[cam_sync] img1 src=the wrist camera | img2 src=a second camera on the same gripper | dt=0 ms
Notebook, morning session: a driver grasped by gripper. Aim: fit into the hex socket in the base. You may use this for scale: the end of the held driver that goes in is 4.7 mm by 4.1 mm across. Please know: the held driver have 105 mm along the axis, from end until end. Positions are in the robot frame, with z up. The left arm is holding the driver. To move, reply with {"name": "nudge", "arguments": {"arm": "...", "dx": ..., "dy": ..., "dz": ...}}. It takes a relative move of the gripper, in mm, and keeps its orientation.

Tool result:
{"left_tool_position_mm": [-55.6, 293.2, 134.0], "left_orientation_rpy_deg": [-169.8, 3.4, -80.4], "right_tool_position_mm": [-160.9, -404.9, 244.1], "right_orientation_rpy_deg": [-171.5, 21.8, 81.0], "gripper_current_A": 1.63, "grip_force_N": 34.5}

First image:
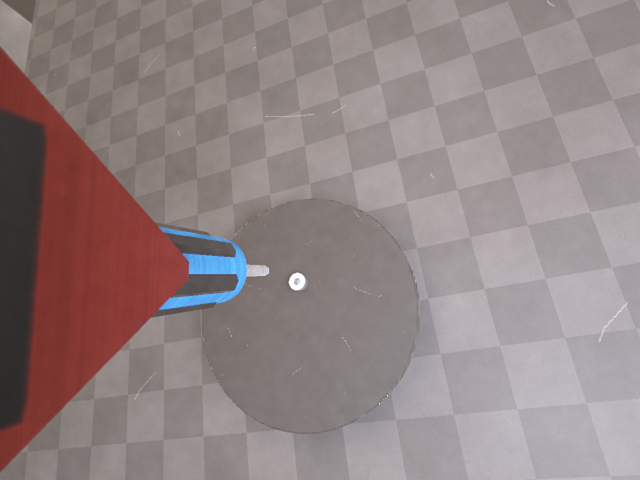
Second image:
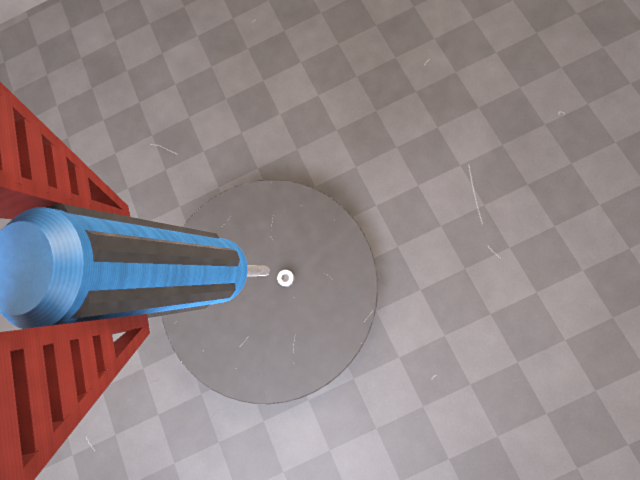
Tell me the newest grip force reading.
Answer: 34.5 N
